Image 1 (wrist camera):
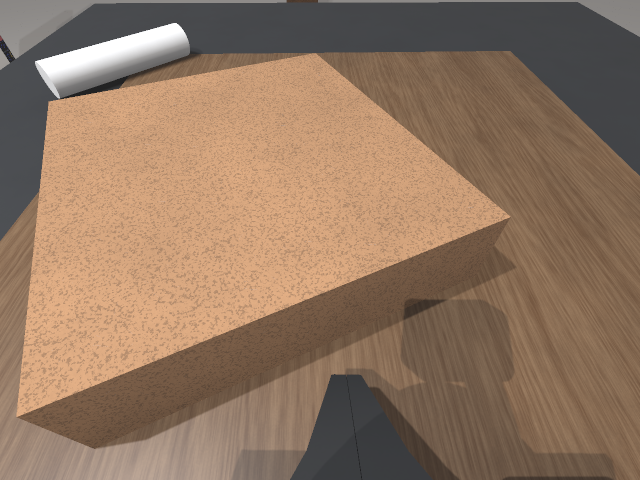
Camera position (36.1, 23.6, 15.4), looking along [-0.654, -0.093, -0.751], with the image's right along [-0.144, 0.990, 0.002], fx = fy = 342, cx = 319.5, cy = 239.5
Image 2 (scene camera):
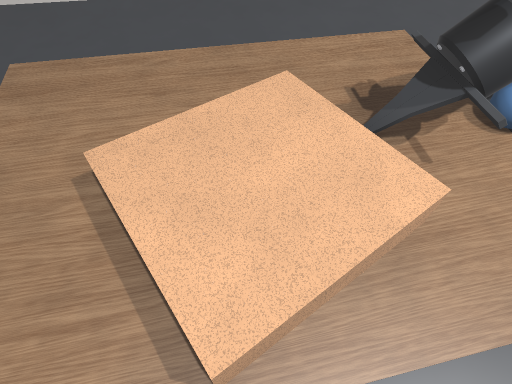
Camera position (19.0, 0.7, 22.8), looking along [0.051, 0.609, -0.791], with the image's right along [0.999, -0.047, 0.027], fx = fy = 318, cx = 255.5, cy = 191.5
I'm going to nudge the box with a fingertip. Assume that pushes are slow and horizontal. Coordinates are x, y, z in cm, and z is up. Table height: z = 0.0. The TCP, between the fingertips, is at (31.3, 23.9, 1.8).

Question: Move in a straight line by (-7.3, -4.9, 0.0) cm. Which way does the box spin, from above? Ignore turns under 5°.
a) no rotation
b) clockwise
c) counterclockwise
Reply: a

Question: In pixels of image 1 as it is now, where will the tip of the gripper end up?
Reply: (268, 229)
